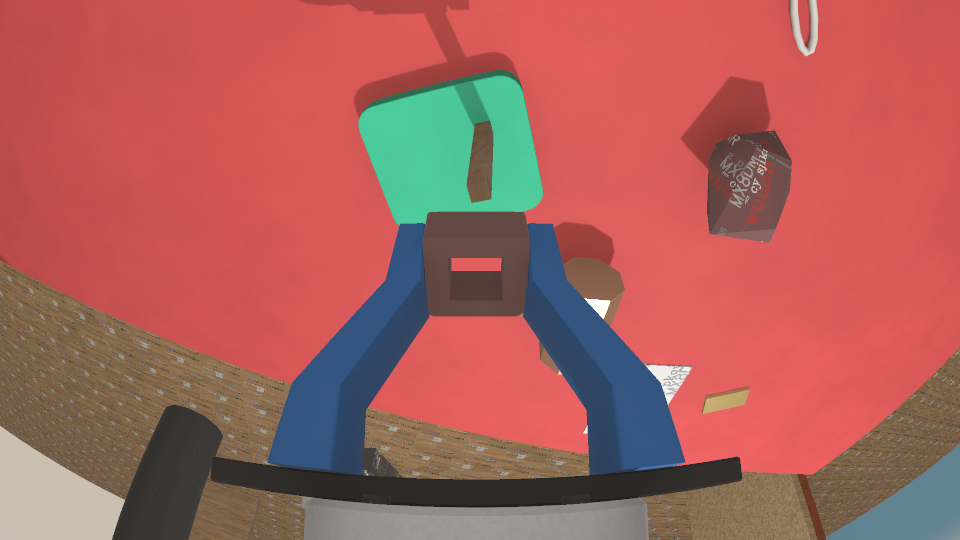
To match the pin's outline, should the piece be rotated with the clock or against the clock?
against
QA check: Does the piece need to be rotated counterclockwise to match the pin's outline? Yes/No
Yes
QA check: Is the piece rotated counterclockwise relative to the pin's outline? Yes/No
No
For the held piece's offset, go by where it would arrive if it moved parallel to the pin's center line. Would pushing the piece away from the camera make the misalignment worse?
Yes
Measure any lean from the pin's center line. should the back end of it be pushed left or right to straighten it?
left
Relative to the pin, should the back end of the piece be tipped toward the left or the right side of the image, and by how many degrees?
Toward the left side, 3 degrees
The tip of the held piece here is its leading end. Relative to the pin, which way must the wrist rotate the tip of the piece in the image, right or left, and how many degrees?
Right, 3 degrees
